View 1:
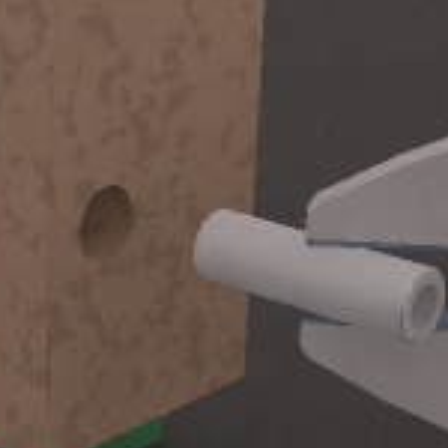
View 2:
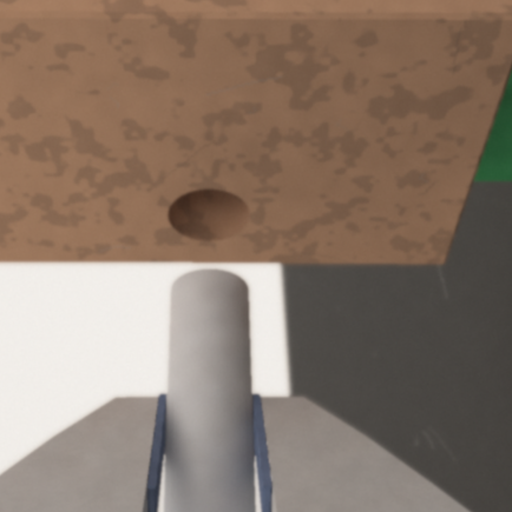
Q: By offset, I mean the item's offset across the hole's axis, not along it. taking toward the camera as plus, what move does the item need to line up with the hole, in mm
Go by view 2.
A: -4.5 mm
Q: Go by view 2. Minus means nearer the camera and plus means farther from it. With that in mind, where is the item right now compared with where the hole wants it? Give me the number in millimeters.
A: -4.5 mm
